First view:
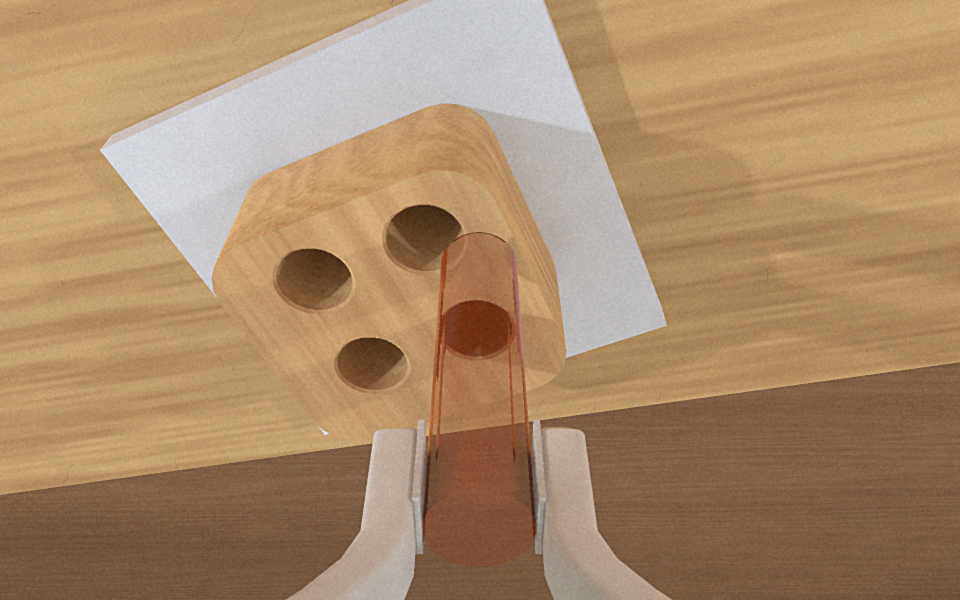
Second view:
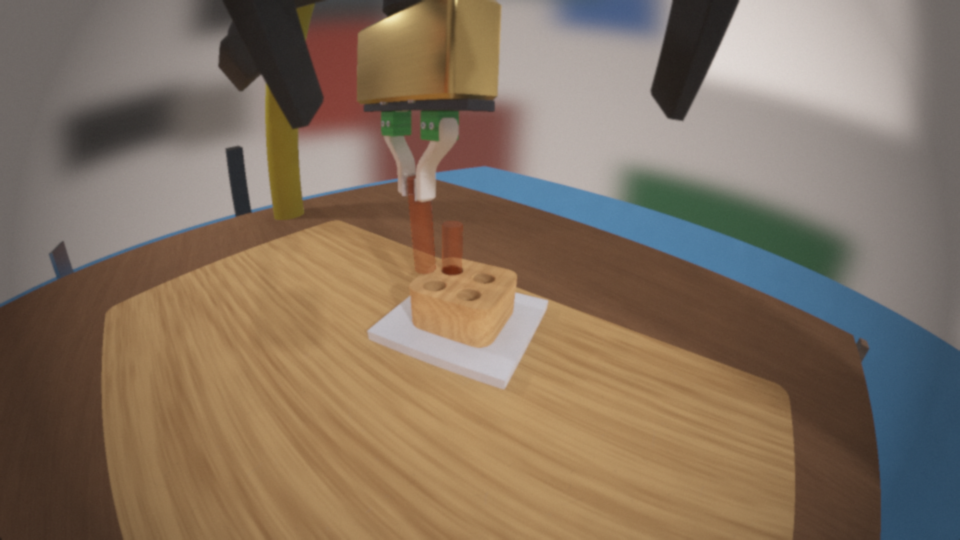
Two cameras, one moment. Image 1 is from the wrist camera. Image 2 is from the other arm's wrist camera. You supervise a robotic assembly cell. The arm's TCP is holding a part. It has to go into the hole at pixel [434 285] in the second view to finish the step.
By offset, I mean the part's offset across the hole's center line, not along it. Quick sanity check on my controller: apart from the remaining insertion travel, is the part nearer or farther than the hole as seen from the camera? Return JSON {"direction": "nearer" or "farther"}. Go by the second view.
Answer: {"direction": "farther"}

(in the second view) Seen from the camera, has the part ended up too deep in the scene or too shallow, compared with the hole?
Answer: Too deep

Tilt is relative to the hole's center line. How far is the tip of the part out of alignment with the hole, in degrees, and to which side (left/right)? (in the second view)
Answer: 3 degrees, right

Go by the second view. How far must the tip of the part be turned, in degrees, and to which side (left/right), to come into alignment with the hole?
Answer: 3 degrees, left

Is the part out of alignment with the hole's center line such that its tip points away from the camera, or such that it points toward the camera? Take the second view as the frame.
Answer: Away

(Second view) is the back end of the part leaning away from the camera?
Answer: no
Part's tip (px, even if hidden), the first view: (478, 262)
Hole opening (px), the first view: (424, 240)
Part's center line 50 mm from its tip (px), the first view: (479, 437)
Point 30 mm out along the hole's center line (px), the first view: (415, 333)
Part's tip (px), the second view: (425, 269)
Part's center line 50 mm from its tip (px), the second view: (420, 203)
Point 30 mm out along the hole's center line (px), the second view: (433, 245)
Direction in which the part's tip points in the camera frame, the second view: [0.00, 0.88, 0.48]
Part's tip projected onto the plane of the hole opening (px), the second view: (425, 279)
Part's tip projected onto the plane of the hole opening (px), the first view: (478, 241)

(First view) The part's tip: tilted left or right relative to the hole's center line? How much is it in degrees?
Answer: 0°
